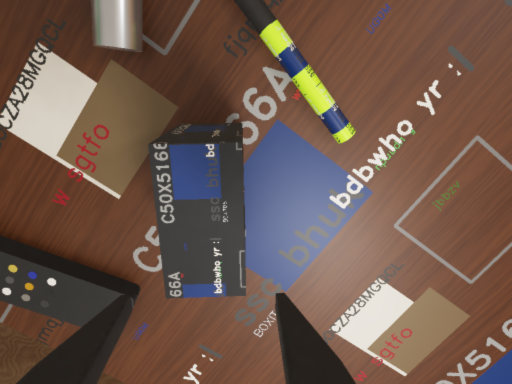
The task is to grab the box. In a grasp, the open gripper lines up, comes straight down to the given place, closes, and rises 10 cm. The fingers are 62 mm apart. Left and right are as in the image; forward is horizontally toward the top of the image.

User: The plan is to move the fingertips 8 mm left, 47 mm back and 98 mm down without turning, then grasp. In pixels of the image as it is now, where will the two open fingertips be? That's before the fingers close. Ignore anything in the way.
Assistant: (169, 273) and (251, 272)

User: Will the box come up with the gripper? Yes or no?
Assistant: No
